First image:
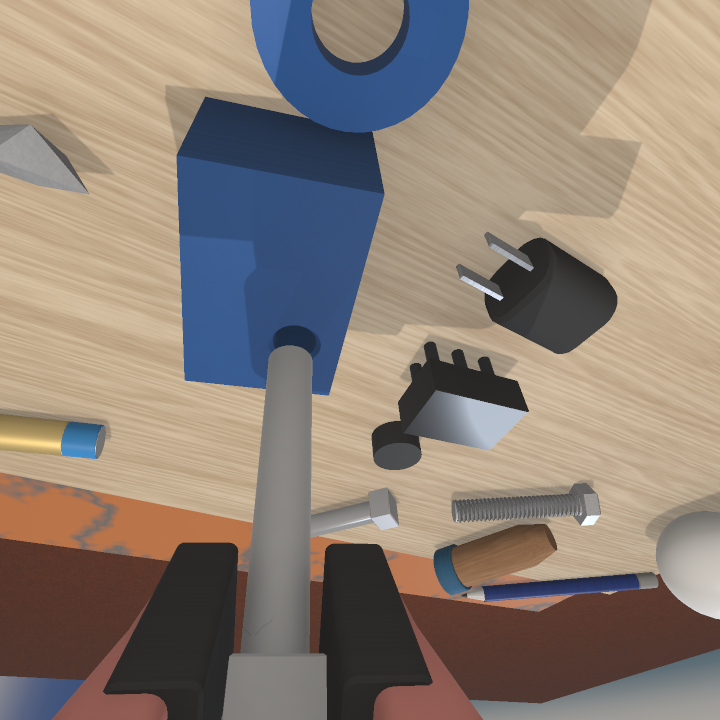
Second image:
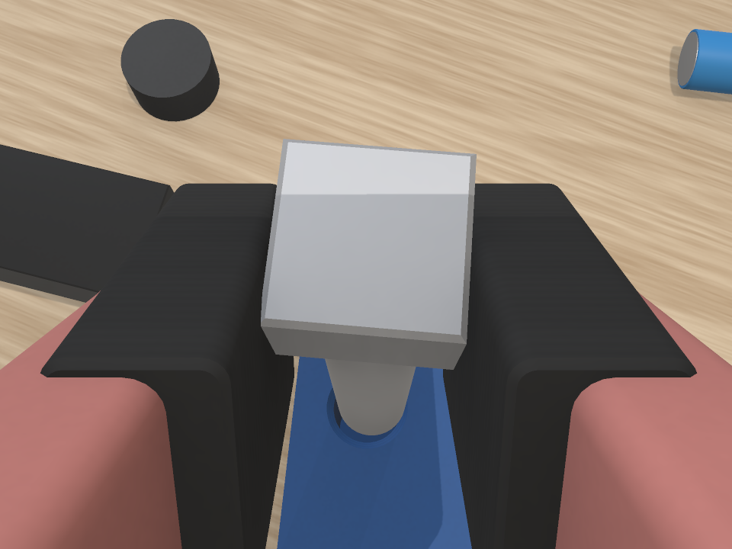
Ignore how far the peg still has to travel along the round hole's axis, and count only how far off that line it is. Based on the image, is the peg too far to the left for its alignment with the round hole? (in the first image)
Yes
